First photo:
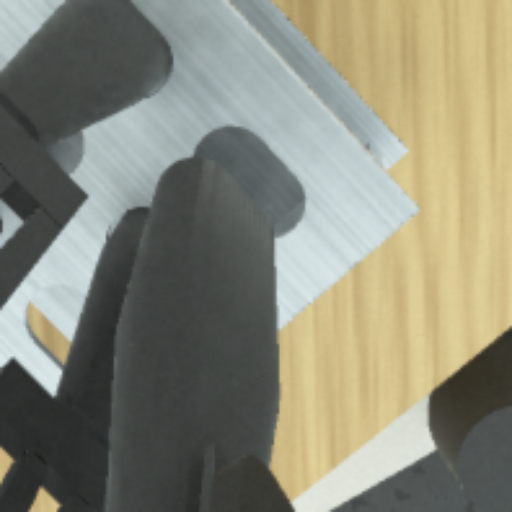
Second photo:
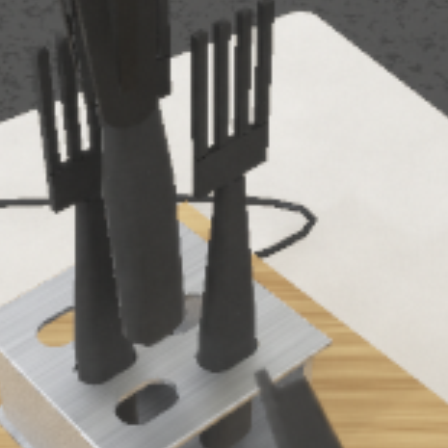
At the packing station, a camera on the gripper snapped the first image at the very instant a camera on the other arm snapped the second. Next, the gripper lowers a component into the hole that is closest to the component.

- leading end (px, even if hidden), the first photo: (216, 206)
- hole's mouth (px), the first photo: (249, 183)
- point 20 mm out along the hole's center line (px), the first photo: (234, 226)
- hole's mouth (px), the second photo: (146, 401)
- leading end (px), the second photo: (155, 332)
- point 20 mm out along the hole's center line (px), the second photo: (143, 341)
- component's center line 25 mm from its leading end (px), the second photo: (146, 254)
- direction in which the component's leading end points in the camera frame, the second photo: [0.11, 0.63, 0.77]
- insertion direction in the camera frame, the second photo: [0.07, 0.68, 0.73]
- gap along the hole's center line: 20.9 mm
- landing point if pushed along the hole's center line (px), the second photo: (158, 395)
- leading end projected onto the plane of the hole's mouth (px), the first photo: (233, 163)

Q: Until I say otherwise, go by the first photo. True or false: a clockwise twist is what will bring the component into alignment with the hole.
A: False

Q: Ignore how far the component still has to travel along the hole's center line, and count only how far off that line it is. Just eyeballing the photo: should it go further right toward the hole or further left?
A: It should go further right.

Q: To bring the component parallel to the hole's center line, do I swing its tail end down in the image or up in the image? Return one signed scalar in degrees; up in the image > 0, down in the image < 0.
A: 2

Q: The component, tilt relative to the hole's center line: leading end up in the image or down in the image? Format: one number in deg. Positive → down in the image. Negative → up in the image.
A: -2

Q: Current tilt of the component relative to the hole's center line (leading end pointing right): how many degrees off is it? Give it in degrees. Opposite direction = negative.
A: -4

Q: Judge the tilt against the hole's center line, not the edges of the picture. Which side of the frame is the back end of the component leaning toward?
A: Right

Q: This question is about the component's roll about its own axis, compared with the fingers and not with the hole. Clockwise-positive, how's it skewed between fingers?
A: -13°

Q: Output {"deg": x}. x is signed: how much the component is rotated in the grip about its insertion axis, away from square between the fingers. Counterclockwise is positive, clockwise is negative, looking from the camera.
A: {"deg": 13}

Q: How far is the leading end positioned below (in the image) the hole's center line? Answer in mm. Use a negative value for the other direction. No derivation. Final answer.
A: -2.5

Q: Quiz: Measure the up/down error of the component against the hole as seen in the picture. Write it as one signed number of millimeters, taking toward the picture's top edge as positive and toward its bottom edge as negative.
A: +2.5 mm

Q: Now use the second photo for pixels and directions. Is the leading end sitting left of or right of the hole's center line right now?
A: right
